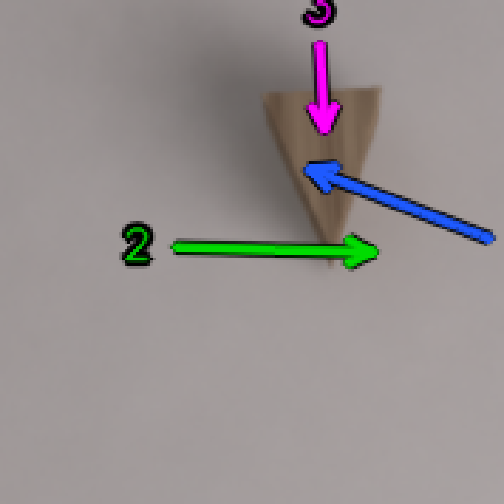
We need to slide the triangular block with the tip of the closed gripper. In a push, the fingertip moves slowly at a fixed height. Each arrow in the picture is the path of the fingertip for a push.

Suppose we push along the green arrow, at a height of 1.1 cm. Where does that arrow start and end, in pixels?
From (176, 247) to (371, 252)

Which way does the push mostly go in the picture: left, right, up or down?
right

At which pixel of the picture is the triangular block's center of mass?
(325, 157)

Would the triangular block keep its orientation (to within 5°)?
No.
